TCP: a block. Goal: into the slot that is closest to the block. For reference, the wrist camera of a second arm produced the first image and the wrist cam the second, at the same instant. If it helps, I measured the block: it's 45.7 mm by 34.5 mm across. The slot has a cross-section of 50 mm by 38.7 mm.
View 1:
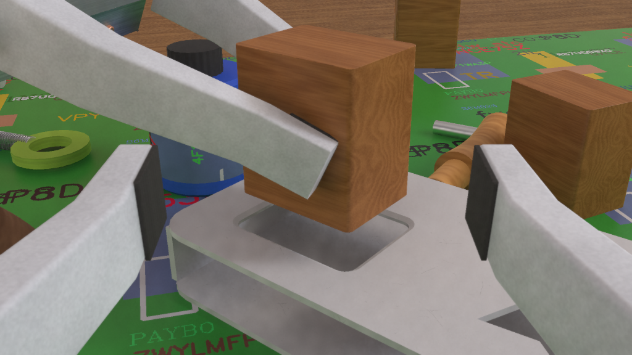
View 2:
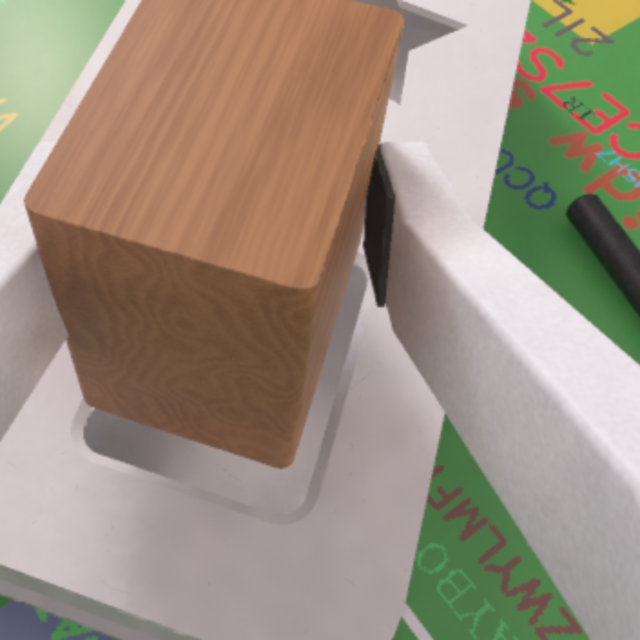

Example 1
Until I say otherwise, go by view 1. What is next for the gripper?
It's lined up and straight, so slide it straight in.
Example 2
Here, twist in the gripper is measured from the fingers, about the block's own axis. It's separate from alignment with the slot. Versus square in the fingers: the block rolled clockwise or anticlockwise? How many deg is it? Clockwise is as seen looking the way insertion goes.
18.7° clockwise
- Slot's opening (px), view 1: (323, 222)
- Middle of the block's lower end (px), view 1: (325, 192)
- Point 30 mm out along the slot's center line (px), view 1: (322, 142)
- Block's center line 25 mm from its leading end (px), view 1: (325, 124)
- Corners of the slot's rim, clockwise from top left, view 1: (232, 221), (303, 183), (413, 222), (347, 271)
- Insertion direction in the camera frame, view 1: [0.01, 0.90, 0.44]
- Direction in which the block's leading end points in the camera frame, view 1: [0.01, 0.90, 0.44]
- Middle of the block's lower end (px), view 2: (230, 312)
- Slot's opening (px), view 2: (233, 347)
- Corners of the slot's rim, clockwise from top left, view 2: (180, 210), (373, 264), (299, 520), (73, 443)
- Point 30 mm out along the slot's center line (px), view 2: (233, 254)
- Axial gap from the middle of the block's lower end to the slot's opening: 11.3 mm
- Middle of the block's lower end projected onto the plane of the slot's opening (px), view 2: (230, 344)
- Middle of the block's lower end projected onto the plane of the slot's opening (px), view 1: (325, 221)
